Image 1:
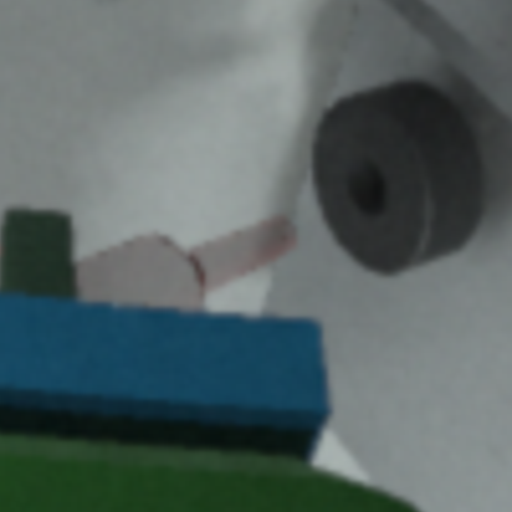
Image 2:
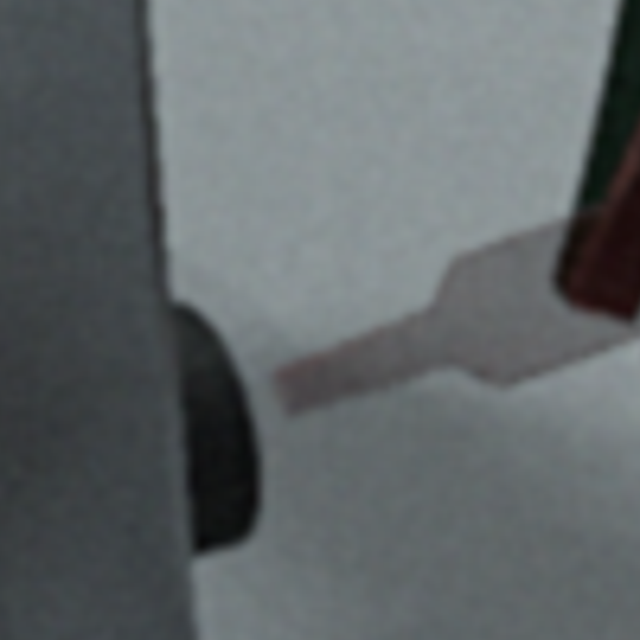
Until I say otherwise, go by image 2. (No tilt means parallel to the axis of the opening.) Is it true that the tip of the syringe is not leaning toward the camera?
Yes

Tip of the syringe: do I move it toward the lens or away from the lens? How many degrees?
Toward the lens, 6°

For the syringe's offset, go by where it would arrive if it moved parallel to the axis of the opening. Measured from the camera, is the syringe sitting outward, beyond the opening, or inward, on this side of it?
Outward

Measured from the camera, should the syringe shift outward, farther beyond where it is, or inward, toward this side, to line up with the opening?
Inward

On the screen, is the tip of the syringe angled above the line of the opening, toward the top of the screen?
No

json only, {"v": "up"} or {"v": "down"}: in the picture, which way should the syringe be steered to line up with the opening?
{"v": "down"}

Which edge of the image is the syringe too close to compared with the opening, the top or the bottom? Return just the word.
top

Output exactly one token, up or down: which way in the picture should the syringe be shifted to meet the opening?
down
